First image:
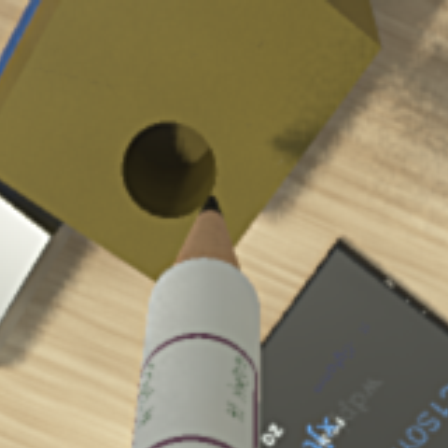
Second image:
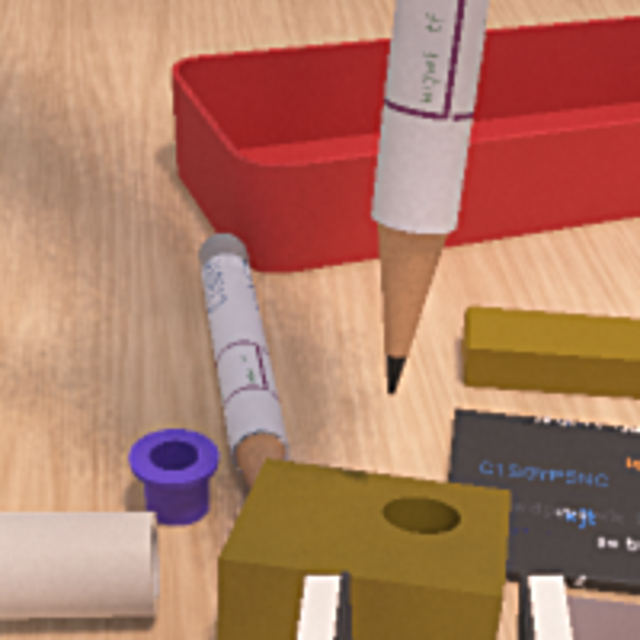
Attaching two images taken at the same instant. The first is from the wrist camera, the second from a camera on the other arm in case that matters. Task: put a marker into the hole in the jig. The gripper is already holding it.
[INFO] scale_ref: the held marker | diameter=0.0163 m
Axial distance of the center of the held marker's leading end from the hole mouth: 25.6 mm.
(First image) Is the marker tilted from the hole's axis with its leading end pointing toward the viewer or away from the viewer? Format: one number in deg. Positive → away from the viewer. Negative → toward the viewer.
-1.2

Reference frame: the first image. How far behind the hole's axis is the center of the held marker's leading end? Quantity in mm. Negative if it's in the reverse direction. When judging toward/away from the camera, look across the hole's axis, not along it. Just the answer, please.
-6.2

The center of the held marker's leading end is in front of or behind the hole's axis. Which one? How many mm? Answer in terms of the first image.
In front, 6.2 mm

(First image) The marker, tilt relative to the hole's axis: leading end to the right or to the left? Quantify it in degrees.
Right, 1.8°

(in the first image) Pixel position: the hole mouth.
(169, 171)

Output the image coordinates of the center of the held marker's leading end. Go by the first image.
(211, 200)

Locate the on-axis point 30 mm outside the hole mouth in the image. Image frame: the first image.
(165, 248)

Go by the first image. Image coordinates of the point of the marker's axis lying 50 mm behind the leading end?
(201, 365)

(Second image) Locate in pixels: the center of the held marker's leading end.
(391, 393)

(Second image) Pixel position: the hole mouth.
(421, 515)

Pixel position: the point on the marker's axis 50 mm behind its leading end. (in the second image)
(424, 142)

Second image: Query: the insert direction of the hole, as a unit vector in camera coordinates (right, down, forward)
[-0.11, 0.84, 0.53]

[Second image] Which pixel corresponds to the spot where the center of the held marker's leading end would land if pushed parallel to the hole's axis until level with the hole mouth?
(380, 503)

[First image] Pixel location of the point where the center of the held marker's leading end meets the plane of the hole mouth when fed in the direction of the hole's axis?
(211, 137)

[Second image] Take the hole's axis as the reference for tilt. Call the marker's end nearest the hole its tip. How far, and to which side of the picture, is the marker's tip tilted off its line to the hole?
2.0° to the left

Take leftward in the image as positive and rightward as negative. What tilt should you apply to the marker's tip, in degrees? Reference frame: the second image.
-2.0°

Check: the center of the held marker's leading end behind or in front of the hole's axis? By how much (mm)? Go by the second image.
Behind, 3.3 mm
